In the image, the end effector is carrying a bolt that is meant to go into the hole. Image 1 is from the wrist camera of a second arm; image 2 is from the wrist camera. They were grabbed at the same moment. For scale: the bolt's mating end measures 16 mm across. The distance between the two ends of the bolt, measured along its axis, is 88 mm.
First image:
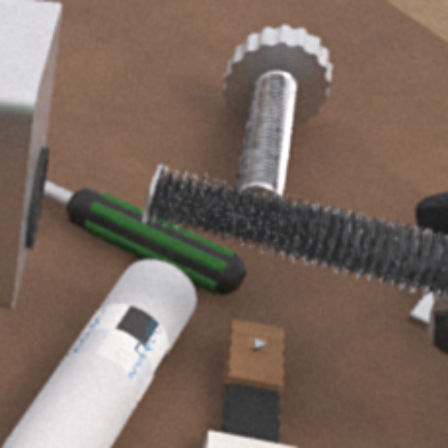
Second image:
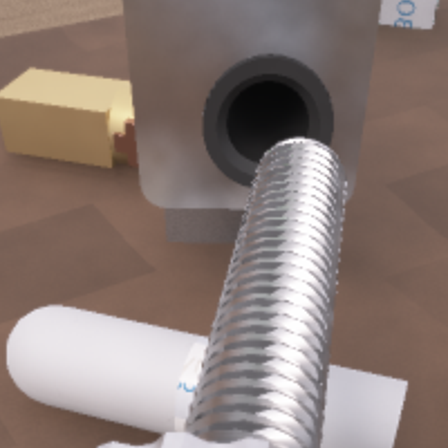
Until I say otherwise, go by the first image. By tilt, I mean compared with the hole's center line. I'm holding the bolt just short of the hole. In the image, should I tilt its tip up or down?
Down
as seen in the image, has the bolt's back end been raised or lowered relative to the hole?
it's been lowered.
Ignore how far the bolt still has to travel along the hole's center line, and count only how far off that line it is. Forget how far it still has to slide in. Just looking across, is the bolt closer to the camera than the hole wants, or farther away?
farther away
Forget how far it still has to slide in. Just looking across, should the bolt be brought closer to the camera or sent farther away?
closer
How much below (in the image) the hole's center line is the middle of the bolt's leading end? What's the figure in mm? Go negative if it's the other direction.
-5.3
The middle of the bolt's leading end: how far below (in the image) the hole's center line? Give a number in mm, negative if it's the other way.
-5.3
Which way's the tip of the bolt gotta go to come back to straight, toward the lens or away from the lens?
Toward
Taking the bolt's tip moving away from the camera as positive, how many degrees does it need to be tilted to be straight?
-7°
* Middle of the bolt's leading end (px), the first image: [150, 193]
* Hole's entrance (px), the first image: [40, 198]
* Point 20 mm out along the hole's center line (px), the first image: [117, 209]
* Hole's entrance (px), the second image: [268, 128]
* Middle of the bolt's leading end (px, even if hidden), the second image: [300, 181]
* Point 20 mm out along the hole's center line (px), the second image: [271, 177]
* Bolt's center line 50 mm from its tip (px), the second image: [262, 385]
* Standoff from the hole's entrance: 27.6 mm
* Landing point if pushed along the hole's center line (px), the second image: [291, 112]
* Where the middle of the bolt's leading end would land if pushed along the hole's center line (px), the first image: [44, 178]
